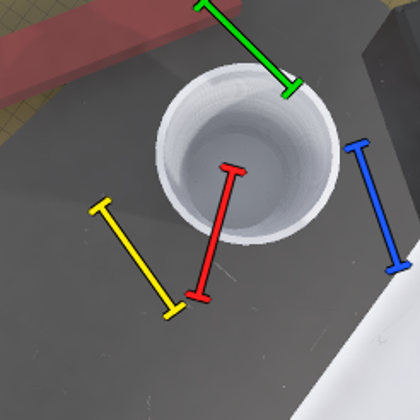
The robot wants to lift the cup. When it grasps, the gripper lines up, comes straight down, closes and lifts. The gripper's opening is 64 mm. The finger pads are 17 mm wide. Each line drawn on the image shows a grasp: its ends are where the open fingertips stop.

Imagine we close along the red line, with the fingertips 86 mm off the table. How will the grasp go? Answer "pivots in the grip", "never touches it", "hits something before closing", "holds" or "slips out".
holds
